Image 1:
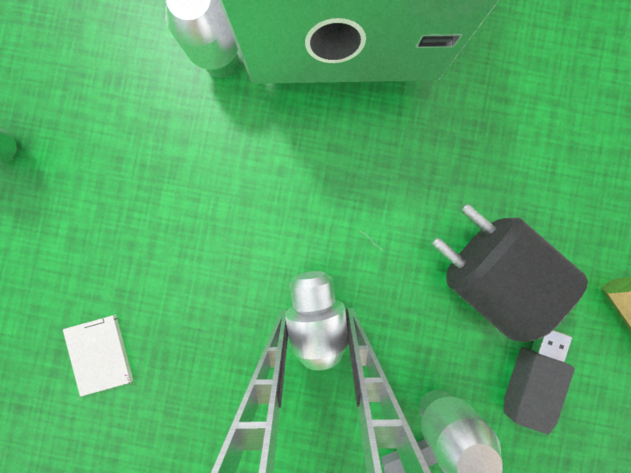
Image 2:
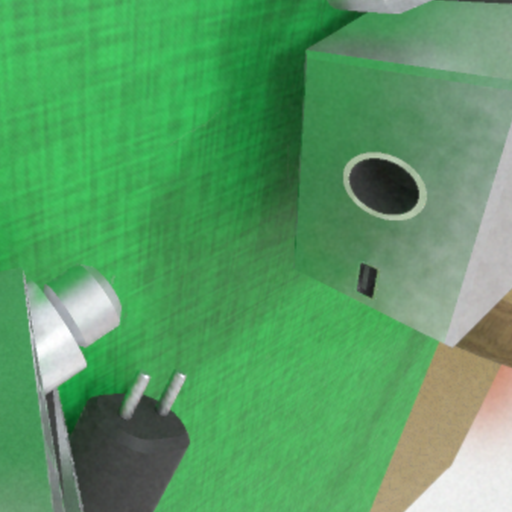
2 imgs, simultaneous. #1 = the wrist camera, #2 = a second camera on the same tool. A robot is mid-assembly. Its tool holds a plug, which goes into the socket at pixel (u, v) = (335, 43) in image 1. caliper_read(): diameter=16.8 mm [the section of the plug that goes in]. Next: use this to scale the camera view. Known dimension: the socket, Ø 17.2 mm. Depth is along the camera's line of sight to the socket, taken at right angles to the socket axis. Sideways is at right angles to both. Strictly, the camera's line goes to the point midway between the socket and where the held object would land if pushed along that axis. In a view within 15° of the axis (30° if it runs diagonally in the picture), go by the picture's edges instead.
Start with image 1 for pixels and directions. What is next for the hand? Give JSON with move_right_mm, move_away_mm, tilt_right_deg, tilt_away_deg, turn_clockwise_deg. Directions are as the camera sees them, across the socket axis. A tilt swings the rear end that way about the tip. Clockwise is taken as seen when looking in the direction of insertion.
{"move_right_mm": 10.6, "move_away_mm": -15.9, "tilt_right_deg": -7, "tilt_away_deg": -7, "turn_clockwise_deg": 0}
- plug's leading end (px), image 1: (310, 275)
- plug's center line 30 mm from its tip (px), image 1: (320, 347)
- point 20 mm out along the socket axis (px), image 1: (336, 101)
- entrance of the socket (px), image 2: (382, 186)
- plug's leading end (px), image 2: (105, 288)
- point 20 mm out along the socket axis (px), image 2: (334, 223)
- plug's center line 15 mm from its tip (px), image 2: (52, 323)
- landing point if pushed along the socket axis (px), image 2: (324, 137)
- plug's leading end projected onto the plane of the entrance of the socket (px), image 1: (306, 73)
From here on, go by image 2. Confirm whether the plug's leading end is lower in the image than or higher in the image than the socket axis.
higher
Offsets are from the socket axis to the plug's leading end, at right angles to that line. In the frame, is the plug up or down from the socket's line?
It's up from the line in the frame.
